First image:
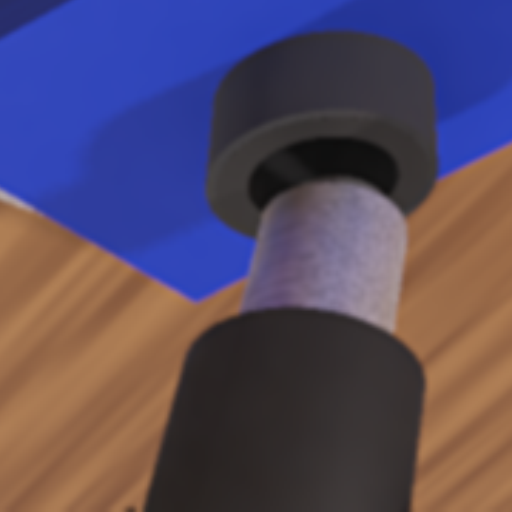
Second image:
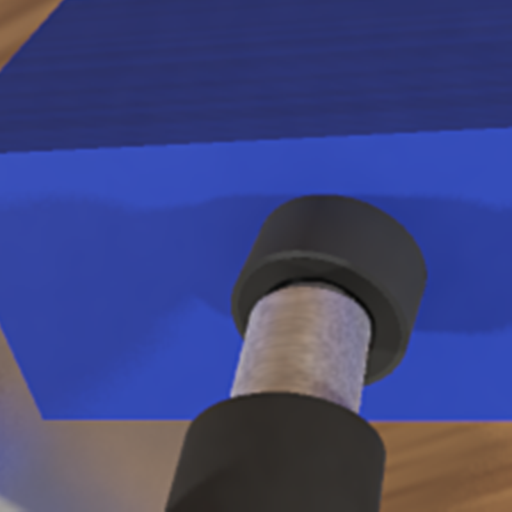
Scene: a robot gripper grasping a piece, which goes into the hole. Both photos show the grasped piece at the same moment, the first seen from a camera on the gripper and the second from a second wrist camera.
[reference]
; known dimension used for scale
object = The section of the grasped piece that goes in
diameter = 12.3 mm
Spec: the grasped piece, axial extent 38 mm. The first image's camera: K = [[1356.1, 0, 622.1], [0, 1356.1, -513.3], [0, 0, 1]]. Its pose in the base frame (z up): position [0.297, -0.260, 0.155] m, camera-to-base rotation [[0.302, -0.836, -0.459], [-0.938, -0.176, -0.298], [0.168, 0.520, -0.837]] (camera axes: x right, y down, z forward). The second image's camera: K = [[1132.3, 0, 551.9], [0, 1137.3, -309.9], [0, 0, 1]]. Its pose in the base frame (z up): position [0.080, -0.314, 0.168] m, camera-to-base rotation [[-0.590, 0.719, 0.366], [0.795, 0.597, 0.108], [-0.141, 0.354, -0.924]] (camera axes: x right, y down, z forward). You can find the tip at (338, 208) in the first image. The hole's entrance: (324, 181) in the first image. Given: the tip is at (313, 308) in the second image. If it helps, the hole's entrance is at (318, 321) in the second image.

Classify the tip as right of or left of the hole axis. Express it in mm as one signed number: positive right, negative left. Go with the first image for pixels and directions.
1.3
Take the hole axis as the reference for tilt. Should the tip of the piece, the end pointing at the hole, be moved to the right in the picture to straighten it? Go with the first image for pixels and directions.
No
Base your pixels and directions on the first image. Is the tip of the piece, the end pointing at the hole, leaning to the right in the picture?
Yes
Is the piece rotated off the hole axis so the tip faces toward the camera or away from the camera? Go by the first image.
Away
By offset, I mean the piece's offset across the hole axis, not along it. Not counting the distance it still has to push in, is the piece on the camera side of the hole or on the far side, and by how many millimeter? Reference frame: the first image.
On the far side, 2.7 mm.
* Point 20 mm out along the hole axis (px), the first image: (319, 440)
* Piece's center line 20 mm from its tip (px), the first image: (288, 464)
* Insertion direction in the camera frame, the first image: [-0.17, -0.52, 0.84]
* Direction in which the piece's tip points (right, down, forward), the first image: [0.00, -0.47, 0.88]
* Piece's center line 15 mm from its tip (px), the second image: (283, 462)
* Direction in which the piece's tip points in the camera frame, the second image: [0.00, -0.47, 0.88]
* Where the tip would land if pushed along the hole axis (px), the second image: (316, 300)
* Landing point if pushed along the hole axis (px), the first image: (339, 198)
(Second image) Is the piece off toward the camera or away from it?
toward
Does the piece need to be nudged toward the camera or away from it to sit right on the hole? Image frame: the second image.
Away from it
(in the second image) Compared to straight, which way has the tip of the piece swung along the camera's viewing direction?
Toward the camera
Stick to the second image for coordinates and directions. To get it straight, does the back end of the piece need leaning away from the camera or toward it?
Toward the camera
